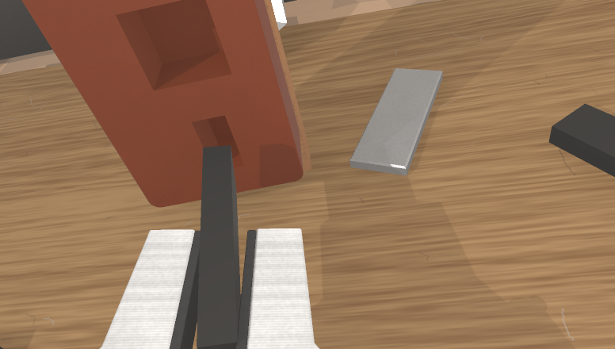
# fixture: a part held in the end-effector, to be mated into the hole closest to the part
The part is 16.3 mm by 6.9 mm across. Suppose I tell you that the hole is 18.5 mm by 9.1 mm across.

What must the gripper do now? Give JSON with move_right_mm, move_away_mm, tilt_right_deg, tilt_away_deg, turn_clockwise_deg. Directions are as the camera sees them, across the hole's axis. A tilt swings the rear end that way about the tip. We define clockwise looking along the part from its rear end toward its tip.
{"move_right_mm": -1.0, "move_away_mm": -0.9, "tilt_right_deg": -4, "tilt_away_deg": -1, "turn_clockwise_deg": -12}

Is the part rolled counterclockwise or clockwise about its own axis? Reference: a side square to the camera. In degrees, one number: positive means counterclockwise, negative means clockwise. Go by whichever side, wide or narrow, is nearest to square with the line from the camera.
6

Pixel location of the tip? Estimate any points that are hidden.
[220, 169]

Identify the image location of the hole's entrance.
[219, 145]

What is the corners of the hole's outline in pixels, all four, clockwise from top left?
[191, 122], [224, 115], [244, 165], [214, 171]

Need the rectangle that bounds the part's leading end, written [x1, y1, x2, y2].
[202, 144, 236, 191]

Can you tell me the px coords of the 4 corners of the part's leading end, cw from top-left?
[202, 147], [230, 144], [236, 189], [211, 191]

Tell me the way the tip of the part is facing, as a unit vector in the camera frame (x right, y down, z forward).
[-0.15, -0.68, 0.72]

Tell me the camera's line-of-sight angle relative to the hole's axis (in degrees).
40

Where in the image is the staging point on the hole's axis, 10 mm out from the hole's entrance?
[216, 169]

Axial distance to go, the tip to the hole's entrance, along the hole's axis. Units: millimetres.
9 mm

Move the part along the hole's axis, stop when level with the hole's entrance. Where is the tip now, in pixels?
[222, 147]

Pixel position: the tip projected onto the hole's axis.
[217, 166]
